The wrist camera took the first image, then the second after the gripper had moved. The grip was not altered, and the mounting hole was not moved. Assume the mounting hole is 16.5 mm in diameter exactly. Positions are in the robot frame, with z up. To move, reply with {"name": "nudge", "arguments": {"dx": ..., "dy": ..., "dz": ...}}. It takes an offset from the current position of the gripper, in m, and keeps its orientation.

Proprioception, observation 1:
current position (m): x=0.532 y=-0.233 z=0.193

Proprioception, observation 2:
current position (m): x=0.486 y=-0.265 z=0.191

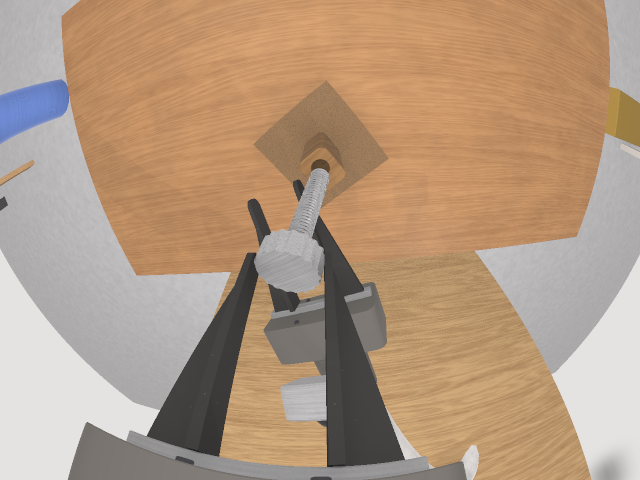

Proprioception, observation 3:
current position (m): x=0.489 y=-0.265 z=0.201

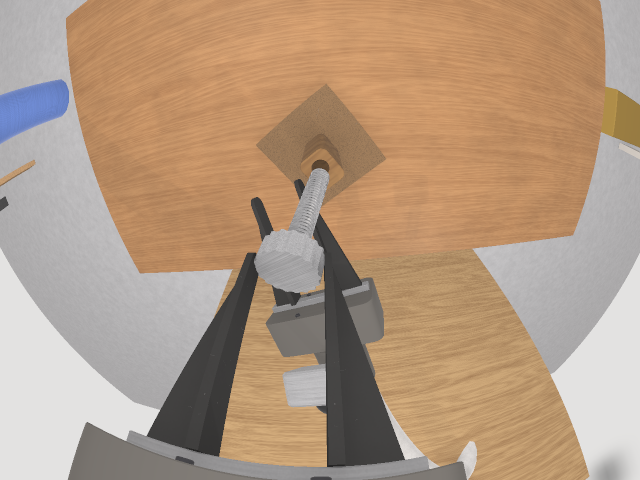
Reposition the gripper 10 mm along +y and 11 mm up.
{"name": "nudge", "arguments": {"dx": 0.000, "dy": 0.010, "dz": 0.011}}
